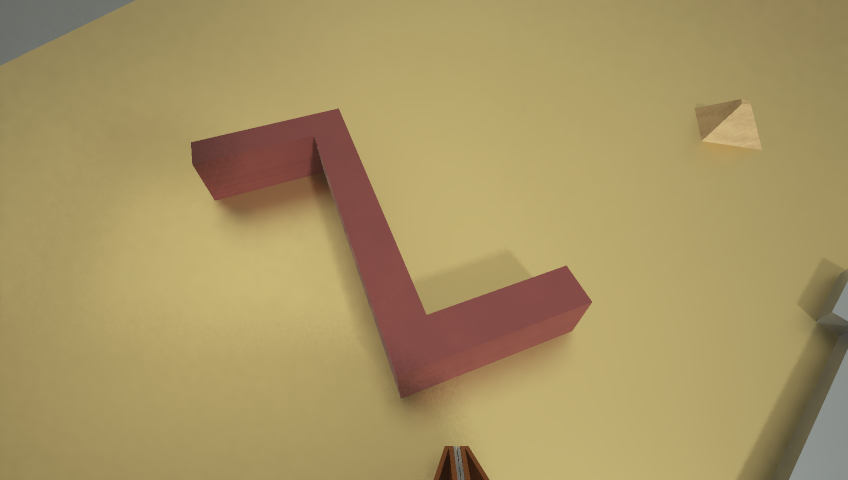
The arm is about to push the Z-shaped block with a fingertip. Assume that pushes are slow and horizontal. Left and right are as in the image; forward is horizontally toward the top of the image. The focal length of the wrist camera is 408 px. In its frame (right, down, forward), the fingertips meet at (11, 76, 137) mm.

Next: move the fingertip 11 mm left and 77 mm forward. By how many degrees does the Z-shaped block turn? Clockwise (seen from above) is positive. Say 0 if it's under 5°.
-10
